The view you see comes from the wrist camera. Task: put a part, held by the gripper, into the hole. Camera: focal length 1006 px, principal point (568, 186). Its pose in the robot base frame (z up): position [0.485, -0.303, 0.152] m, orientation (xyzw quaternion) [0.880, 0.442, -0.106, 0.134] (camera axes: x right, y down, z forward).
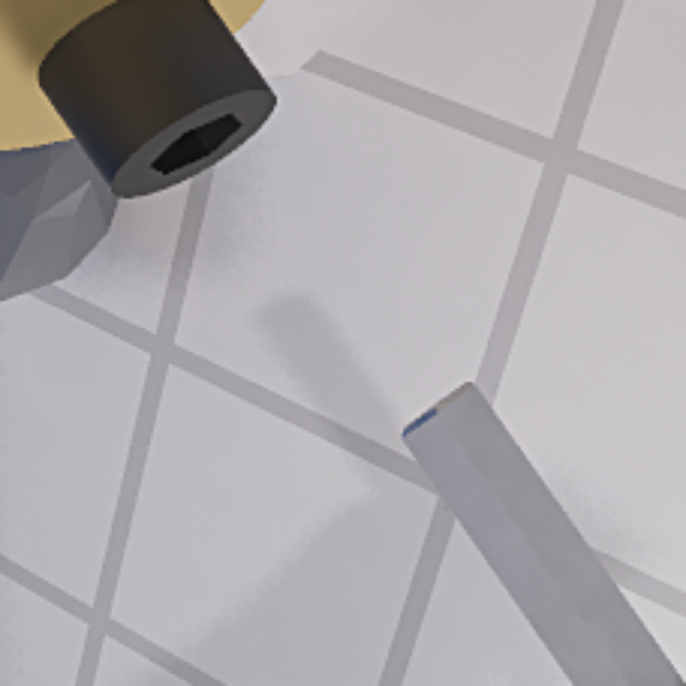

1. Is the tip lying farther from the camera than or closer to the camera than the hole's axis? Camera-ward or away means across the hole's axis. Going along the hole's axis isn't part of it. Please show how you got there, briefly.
Tip at (435, 405), hole at (197, 144)
Gap along the axis ≈ 28.5 mm
Pushed straight in, it lands at (230, 112)
Its miss has a component of 10.3 px closer to the camera
Scale that way ≈ 3.86 px/mm
Offset = 10.3 / 3.86 = 2.7 mm
Answer: closer
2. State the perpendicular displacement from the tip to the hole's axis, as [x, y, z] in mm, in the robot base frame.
[0.0, -4.5, -0.2]
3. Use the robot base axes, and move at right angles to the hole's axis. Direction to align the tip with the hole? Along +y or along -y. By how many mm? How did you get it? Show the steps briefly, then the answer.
Move right ≈ -3.6 mm, along [0.00, 0.83, -0.56]
Move farther from the camera ≈ 2.7 mm, along [0.00, -0.56, -0.83]
y: -3.6 × 0.83 + 2.7 × -0.56 = -4.5 mm
Answer: 4.5 mm -y
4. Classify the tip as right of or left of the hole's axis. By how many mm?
3.6 mm right
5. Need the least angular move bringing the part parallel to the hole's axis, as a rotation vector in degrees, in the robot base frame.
[0, 0, 0]
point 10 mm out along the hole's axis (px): (266, 243)
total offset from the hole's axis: 4.5 mm
